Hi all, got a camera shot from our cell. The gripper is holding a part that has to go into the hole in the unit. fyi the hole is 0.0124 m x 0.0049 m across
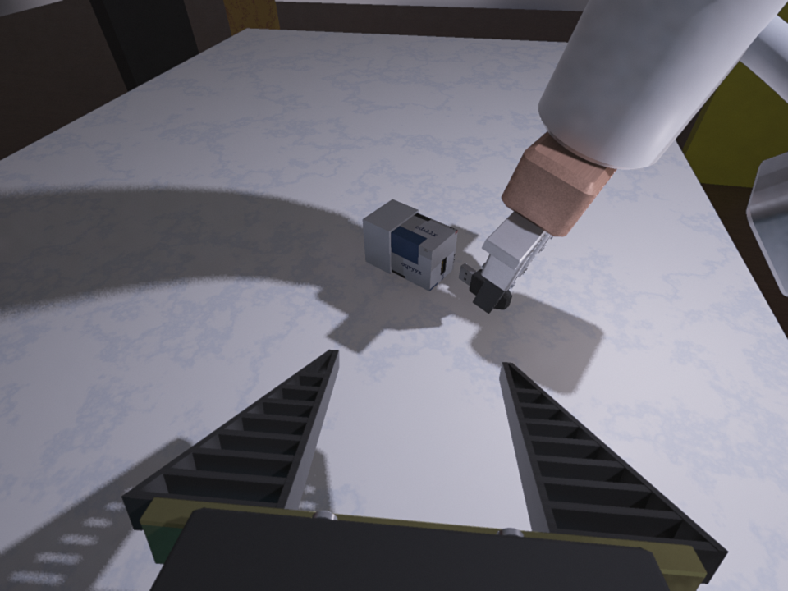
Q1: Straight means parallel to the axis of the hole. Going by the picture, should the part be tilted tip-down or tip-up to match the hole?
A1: tip-down
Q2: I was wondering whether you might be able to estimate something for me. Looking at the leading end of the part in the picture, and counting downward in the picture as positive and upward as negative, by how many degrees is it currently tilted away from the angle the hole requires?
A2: -9°
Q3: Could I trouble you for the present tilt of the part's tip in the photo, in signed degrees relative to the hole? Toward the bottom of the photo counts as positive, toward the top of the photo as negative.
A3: -9°
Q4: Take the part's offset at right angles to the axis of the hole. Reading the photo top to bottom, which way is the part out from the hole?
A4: Toward the top
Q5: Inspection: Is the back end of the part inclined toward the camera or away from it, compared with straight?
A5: The back end is inclined 5° toward the camera.
